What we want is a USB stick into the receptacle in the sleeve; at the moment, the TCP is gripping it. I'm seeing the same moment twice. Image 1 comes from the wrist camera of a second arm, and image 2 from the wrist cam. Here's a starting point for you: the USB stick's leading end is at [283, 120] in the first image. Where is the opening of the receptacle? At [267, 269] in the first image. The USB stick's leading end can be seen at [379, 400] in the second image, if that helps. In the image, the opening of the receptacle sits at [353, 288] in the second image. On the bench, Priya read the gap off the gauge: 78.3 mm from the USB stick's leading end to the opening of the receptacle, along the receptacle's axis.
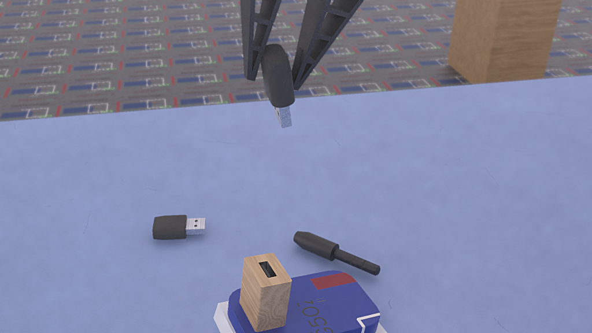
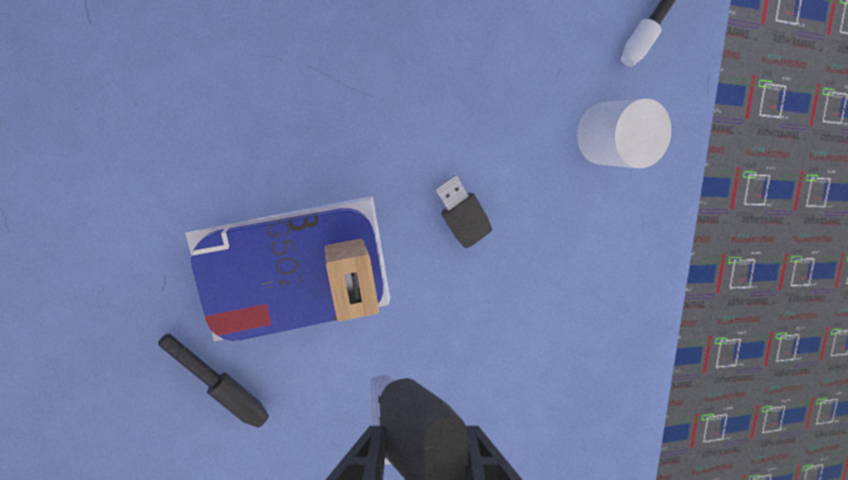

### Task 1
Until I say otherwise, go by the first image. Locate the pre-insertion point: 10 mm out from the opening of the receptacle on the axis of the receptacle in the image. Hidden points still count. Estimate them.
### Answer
[269, 252]

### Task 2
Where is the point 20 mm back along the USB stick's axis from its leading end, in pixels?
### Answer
[277, 80]

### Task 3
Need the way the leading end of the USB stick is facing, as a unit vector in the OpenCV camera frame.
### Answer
[0.10, 0.77, 0.63]

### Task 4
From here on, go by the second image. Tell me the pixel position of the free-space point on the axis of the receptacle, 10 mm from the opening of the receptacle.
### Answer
[355, 296]

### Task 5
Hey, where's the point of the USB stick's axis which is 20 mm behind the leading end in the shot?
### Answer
[417, 433]

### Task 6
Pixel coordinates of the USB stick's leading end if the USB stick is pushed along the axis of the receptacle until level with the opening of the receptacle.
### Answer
[355, 295]

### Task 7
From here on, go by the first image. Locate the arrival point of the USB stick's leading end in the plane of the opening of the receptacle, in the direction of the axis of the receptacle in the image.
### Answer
[264, 265]

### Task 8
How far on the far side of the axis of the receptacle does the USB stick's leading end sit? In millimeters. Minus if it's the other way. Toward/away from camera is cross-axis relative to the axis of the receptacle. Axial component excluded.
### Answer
2.6

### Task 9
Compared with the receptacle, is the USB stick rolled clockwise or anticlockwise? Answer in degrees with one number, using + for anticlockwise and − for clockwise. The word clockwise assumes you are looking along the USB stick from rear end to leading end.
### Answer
-8

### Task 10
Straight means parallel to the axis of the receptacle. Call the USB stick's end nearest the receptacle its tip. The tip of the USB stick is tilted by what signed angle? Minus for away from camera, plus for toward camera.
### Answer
-12°

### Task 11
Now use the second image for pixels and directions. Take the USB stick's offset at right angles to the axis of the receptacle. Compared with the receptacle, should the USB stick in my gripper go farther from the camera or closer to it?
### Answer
It should go closer to the camera.
